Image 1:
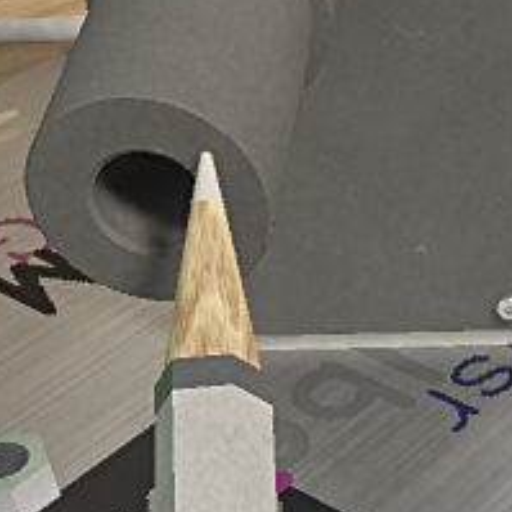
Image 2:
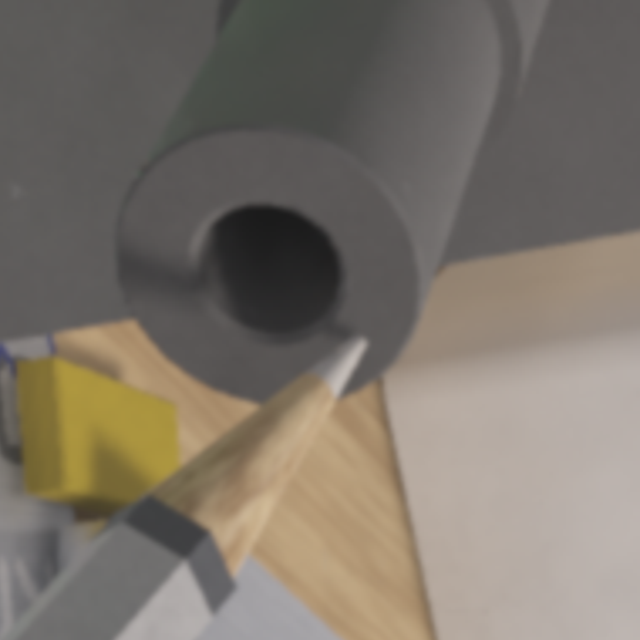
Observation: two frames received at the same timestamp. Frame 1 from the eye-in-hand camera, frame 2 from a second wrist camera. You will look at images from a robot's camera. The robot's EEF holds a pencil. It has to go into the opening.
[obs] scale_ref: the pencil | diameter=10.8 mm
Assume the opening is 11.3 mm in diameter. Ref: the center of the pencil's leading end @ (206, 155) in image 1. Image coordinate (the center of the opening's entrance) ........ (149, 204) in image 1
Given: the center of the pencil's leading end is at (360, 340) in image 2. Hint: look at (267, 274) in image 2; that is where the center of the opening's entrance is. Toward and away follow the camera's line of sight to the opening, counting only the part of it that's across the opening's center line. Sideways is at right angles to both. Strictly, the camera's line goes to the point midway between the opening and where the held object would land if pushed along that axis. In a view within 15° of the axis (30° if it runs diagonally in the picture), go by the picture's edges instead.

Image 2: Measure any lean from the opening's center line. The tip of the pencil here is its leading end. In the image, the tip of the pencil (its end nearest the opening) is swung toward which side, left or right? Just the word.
right
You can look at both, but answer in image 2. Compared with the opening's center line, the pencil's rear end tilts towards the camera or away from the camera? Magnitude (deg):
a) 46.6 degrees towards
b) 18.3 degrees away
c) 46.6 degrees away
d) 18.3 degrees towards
b
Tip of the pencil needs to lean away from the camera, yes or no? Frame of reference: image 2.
Yes
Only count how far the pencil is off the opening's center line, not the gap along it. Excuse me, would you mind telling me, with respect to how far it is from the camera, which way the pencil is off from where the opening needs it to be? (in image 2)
Too far from the camera
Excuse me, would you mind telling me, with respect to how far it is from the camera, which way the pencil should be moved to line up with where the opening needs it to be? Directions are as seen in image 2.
Nearer the camera
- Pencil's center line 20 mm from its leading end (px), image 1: (211, 330)
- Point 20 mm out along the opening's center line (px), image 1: (113, 322)
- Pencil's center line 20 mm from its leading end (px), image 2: (217, 503)
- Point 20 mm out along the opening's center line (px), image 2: (204, 412)
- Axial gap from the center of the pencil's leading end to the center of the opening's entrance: 0.4 mm
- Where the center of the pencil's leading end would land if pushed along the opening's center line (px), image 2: (360, 338)
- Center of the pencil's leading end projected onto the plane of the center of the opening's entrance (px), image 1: (206, 153)
